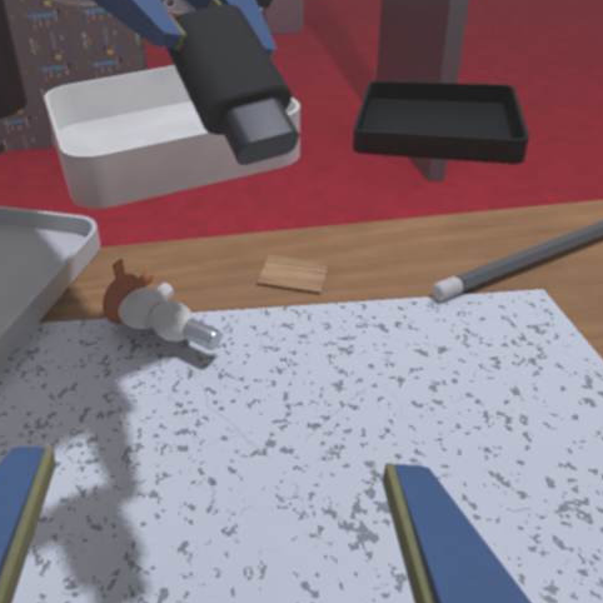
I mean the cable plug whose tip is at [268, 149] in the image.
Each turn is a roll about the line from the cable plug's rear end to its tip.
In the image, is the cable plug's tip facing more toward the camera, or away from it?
toward
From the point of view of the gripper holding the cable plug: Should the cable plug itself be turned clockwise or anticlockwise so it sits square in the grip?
anticlockwise
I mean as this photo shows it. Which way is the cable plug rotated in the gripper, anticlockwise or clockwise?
anticlockwise
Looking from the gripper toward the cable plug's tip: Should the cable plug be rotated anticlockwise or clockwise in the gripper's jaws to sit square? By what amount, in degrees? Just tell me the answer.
anticlockwise, 24.5°
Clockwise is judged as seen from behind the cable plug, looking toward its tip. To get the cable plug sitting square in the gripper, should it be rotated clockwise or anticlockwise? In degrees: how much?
anticlockwise, 24.5°
